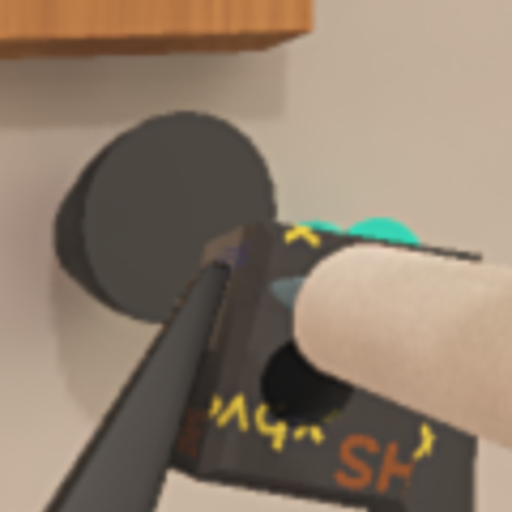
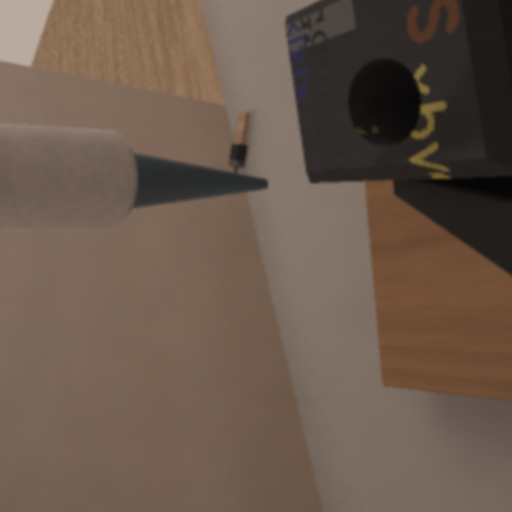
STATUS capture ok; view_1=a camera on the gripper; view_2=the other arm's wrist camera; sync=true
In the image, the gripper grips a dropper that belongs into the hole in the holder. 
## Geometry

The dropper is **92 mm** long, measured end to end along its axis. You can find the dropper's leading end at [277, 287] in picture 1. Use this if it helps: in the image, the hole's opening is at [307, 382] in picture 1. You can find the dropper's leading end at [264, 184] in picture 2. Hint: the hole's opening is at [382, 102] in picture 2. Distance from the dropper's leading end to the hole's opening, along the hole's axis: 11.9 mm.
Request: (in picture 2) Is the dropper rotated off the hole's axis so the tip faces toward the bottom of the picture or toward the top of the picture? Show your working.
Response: Tip at [264, 184]
30 mm back along its center line: [64, 178]
If it were straight, that would be at [56, 211]
The difference has a component of 33.0 px toward the top of the picture
At about 8.08 px/mm, that's 33.0 / 8.08 = 4.1 mm
Its back end leans asin(4.1 / 30) = 8° that way, so its tip points toward the bottom of the picture
Final answer: Down

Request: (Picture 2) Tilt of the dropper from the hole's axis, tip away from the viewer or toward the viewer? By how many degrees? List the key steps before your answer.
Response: If it were straight, the dropper would be seen about 56° from end-on
It's seen about 48° from end-on
Its back end leans 56 - 48 = 8° toward the viewer, so its tip points away from the viewer
Final answer: Away, 8 deg

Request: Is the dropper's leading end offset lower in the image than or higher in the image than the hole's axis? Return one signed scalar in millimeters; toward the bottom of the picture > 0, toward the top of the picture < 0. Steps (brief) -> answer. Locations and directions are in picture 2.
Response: Tip at [264, 184], hole at [382, 102]
Gap along the axis ≈ 11.9 mm
Pushed straight in, it lands at [337, 174]
Its miss has a component of 65.6 px toward the bottom of the picture
Scale that way ≈ 7.39 px/mm
Offset = 65.6 / 7.39 = 8.9 mm
Final answer: 8.9

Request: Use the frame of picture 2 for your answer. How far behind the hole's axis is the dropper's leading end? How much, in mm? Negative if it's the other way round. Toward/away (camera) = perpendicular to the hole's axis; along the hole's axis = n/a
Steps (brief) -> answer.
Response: Picture 2: tip at [264, 184], hole at [382, 102]
Picture 1: tip at [277, 287], hole at [307, 382]
Let g be the gap along the axis, d the offset away from picture 2's camera, and s the offset downward in picture 2
s ≈ 8.9 mm
In picture 2 it looks 14.5 mm out along the axis: 0.71 g + 0.7 d - 0.05 s = 14.5
In picture 1 it looks -10.3 mm across the axis (down is positive): -0.99 d - 0.12 s = -10.3
Solving: g = 11.9 mm, d = 9.3 mm
Final answer: 9.3
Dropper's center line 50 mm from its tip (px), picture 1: [483, 348]
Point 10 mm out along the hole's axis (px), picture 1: [329, 383]
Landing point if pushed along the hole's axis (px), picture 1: [254, 293]
